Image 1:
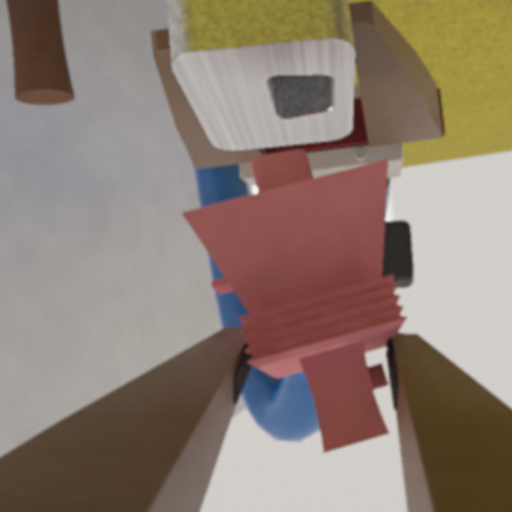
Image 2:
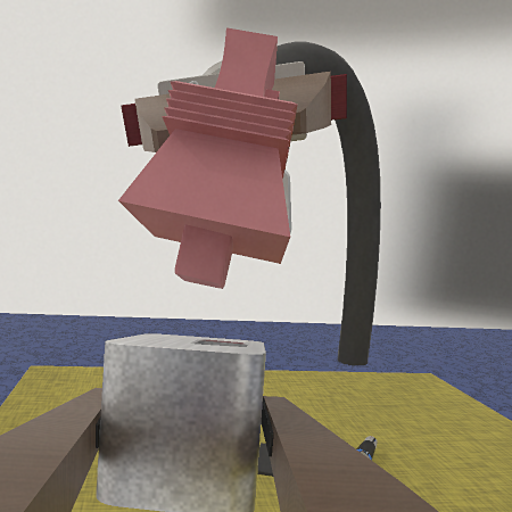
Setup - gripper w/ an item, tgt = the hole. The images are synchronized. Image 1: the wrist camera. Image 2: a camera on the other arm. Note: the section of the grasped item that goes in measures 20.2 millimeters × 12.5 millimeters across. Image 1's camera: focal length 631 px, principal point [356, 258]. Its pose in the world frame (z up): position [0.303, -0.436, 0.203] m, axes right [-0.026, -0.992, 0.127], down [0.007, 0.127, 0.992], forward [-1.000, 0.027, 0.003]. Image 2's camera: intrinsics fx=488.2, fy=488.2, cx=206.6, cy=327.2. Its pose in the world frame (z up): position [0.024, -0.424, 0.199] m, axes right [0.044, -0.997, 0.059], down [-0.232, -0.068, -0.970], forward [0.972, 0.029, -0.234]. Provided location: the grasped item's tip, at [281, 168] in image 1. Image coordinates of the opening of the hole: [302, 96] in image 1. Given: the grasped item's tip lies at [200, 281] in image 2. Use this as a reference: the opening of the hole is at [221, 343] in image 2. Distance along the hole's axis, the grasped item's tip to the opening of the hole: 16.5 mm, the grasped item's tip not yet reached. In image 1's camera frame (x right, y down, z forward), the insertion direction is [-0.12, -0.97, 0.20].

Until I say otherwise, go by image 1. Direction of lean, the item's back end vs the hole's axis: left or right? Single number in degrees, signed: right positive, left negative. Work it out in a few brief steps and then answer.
Leading end at [281, 168]
50 mm back along its center line: [339, 379]
If it were straight, that would be at [303, 387]
The difference has a component of 36.2 px right
At about 4.68 px/mm, that's 36.2 / 4.68 = 7.7 mm
Its back end leans asin(7.7 / 50) = 9° that way, so its leading end points left
So: 9

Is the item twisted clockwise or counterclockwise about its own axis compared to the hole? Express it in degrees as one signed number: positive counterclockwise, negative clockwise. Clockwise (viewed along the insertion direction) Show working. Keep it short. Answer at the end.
Across its leading end, its midline runs from [256, 174] to [306, 161]
Matched to the hole, that would run from [256, 174] to [306, 161]
So it's rolled about 0°
So: 0

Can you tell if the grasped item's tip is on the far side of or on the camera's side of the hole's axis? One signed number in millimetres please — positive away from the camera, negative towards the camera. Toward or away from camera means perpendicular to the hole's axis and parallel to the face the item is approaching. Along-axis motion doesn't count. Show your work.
Image 1: leading end at [281, 168], hole at [302, 96]
Image 2: leading end at [200, 281], hole at [221, 343]
Let g be the gap along the axis, d the offset away from image 1's camera, and s the offset to the right in image 1
s ≈ -6.8 mm
In image 1 it looks 15.4 mm out along the axis: 0.9 g + 0.44 d + 0.01 s = 15.4
In image 2 it looks 16.4 mm out along the axis: 1.0 g - 0.06 d - 0.01 s = 16.4
Solving: g = 16.4 mm, d = 1.6 mm
So: 1.6

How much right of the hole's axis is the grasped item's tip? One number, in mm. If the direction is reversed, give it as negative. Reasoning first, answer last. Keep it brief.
Leading end at [281, 168], hole at [302, 96]
Gap along the axis ≈ 16.5 mm
Pushed straight in, it lands at [274, 102]
Its miss has a component of 28.7 px left
Scale that way ≈ 4.26 px/mm
Offset = 28.7 / 4.26 = 6.7 mm
So: -6.7

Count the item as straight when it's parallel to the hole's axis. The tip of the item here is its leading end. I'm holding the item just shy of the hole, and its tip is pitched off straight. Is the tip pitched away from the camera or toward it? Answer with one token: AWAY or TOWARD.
AWAY

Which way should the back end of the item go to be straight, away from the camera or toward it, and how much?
Away from the camera, 3 degrees.

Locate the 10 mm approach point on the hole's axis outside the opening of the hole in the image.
[307, 136]

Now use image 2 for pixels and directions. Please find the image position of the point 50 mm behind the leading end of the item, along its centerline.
[241, 104]

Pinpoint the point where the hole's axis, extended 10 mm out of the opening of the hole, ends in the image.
[223, 307]

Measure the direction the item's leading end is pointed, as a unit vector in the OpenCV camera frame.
[-0.23, 0.97, 0.01]

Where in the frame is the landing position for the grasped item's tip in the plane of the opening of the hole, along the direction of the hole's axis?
[196, 341]
